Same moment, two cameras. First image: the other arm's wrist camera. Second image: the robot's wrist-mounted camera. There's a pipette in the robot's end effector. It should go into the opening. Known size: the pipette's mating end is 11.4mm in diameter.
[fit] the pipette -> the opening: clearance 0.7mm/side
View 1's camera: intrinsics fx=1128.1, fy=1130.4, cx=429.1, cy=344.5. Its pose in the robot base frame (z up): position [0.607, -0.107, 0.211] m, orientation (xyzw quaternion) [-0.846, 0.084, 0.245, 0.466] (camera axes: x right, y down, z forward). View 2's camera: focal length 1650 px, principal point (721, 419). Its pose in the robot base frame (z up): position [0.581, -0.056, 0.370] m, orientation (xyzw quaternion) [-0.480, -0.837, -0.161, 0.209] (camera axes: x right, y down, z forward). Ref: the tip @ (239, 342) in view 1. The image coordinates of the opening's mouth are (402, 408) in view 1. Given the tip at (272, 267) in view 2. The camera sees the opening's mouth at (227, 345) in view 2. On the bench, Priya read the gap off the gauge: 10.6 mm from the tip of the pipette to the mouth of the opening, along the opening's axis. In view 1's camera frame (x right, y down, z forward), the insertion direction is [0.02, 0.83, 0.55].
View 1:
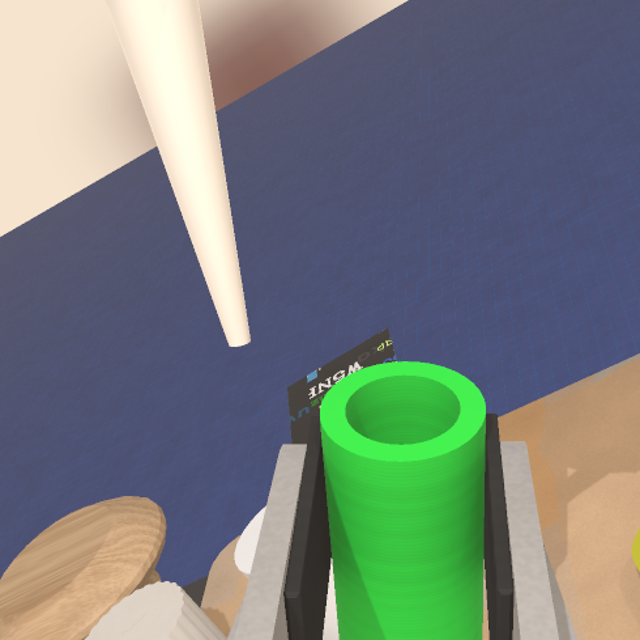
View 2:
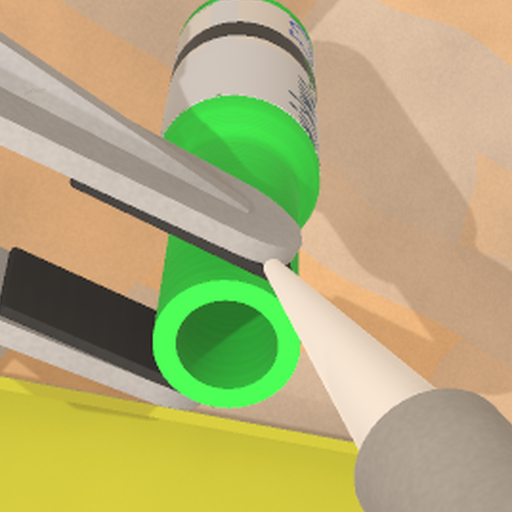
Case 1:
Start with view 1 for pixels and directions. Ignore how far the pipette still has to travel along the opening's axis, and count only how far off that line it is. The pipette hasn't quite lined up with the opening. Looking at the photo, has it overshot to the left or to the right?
It has overshot to the left.

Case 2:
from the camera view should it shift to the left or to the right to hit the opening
to the right

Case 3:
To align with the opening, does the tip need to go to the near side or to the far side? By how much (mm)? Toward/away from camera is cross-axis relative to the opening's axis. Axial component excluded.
0.4 mm to the far side

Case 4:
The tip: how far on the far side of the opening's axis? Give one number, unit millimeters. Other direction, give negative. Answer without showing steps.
-0.4

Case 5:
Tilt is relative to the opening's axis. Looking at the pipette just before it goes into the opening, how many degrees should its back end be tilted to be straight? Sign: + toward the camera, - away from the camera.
+15°

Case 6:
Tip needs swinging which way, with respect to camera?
Away from the camera.
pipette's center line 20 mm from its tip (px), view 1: (191, 153)
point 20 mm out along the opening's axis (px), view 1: (397, 249)
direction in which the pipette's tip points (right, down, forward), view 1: [0.18, 0.93, 0.32]
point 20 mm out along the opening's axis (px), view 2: (222, 418)
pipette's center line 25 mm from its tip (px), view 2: (340, 350)
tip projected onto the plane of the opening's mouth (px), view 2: (273, 233)
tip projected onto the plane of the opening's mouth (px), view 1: (250, 424)
